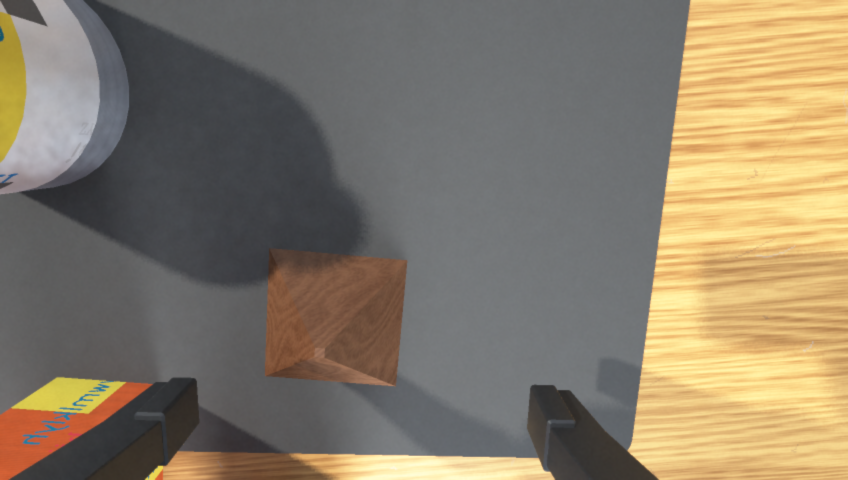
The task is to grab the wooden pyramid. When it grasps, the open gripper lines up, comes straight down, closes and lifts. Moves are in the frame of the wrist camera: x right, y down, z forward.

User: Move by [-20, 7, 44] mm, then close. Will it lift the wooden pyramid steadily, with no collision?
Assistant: No

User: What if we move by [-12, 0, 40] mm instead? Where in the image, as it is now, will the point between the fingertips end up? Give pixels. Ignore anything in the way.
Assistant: [343, 362]

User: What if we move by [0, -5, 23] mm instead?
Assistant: [374, 358]

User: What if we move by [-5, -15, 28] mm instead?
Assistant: [359, 321]
